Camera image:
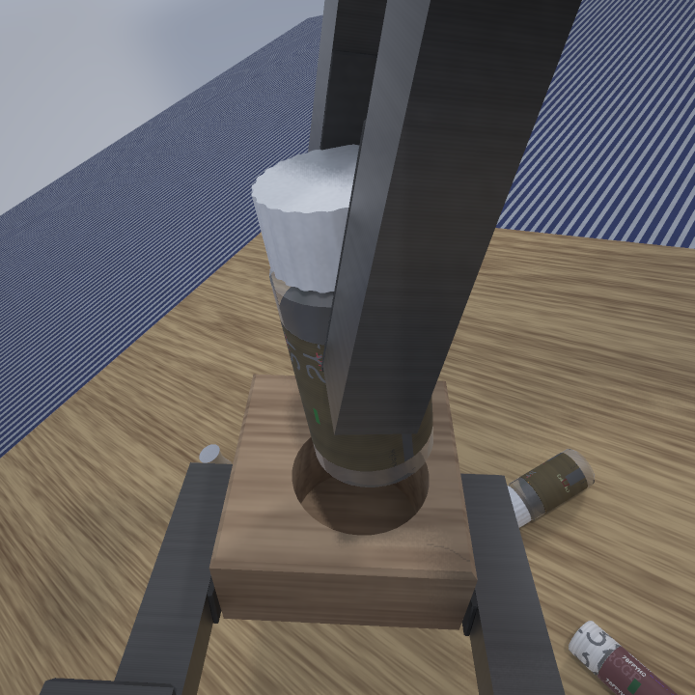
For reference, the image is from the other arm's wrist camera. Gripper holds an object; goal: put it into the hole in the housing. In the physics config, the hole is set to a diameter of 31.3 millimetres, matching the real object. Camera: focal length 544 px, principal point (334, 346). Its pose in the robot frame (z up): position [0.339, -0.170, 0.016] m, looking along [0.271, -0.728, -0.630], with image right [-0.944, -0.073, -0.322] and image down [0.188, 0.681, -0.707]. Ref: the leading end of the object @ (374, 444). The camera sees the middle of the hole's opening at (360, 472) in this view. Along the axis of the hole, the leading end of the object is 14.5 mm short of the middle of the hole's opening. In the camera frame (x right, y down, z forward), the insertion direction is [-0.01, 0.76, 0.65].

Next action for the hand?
Tilt the object's tail end 9° right, pivoting on its leading end. Move the object 2.5 mm left and 3.2 mm away from the camera. Then guide it straight in.

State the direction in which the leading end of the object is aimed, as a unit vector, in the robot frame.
[0.17, 0.06, -0.98]

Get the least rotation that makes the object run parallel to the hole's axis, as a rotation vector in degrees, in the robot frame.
[-1, -9, -1]

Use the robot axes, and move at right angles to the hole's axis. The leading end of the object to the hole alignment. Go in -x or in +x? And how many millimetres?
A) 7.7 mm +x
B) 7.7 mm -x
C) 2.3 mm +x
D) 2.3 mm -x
C

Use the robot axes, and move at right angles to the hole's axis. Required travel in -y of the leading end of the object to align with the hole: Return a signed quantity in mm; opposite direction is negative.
3.3

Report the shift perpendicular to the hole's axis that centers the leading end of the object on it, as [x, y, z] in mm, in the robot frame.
[2.3, -3.3, 0.7]
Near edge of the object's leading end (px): (371, 484)
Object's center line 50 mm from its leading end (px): (339, 223)
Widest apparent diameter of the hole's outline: 137 px
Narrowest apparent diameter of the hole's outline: 113 px
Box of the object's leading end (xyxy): [326, 408, 423, 484]
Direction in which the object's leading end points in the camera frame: [0.15, 0.77, 0.62]
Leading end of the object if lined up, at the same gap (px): (363, 430)
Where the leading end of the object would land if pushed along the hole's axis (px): (370, 485)
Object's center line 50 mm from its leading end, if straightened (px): (393, 224)
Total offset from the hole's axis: 4.1 mm
